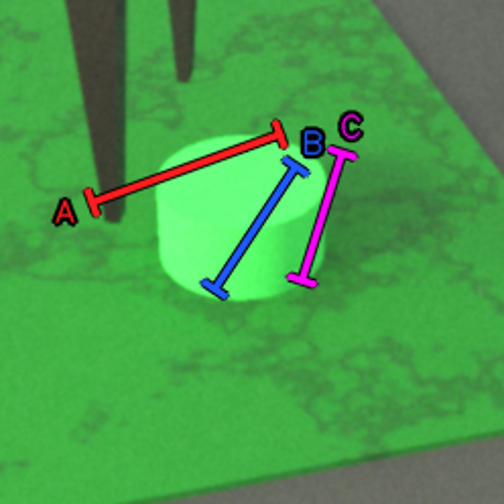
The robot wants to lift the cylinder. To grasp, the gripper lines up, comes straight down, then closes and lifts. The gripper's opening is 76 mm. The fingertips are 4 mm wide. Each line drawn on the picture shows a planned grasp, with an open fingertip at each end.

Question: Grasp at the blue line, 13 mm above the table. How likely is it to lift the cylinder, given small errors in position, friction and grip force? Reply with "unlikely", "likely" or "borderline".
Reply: likely
